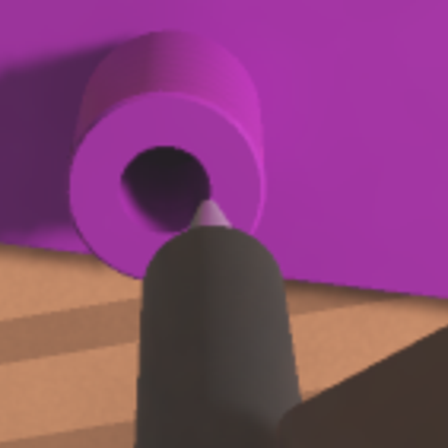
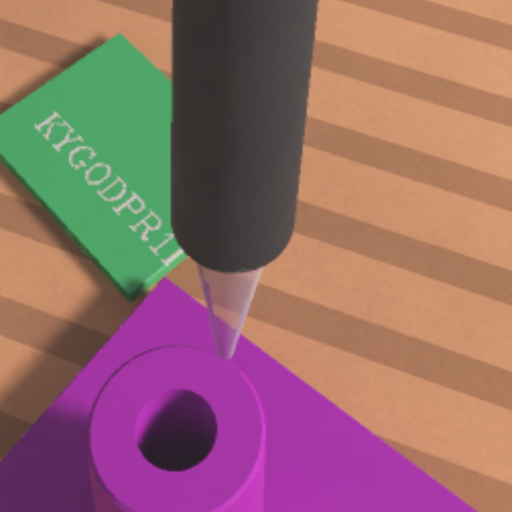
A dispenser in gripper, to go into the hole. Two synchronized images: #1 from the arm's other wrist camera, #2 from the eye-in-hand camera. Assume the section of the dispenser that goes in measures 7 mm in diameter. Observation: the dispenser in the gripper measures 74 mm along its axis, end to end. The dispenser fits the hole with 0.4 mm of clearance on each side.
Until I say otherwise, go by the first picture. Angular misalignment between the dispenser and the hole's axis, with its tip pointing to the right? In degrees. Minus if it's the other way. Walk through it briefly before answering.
Tip at [208, 208]
30 mm back along its center line: [215, 334]
If it were straight, that would be at [206, 344]
The difference has a component of 7.8 px to the right
At about 15.27 px/mm, that's 7.8 / 15.27 = 0.5 mm
Its tail end leans asin(0.5 / 30) = 1° that way, so its tip points to the left
So: -1
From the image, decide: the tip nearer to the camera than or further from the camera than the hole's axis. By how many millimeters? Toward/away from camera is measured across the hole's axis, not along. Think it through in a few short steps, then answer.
The first picture: tip at [208, 208], hole at [164, 189]
The second picture: tip at [225, 352], hole at [176, 429]
Let g be the gap along the axis, d the offset away from the first picture's camera, and s the offset to the right in the first picture
s ≈ 3.6 mm
In the first picture it looks 1.2 mm out along the axis: 0.29 g + 0.96 d - 0.03 s = 1.2
In the second picture it looks 5.8 mm out along the axis: 0.41 g - 0.72 d - 0.56 s = 5.8
Solving: g = 14.0 mm, d = -2.9 mm
So: 2.9 mm nearer
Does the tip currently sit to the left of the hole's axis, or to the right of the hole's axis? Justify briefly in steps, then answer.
Tip at [208, 208], hole at [164, 189]
Gap along the axis ≈ 14.0 mm
Pushed straight in, it lands at [209, 159]
Its miss has a component of 42.8 px to the right
Scale that way ≈ 11.85 px/mm
Offset = 42.8 / 11.85 = 3.6 mm
So: Right
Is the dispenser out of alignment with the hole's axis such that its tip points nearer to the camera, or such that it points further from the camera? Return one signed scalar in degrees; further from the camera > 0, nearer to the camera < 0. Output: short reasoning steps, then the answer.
If it were straight, the dispenser would be seen about 17° from end-on
It's seen about 16° from end-on
Its tail end leans 17 - 16 = 1° nearer to the camera, so its tip points further from the camera
So: 1
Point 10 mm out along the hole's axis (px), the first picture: [162, 225]
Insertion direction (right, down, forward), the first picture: [-0.01, -0.24, 0.97]
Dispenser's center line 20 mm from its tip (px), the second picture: [232, 226]
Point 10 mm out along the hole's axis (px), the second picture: [174, 378]
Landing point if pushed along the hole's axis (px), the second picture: [224, 424]
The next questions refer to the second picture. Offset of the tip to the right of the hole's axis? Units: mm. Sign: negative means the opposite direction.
4.6
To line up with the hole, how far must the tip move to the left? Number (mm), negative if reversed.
4.6
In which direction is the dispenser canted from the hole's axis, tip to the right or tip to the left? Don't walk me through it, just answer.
Left
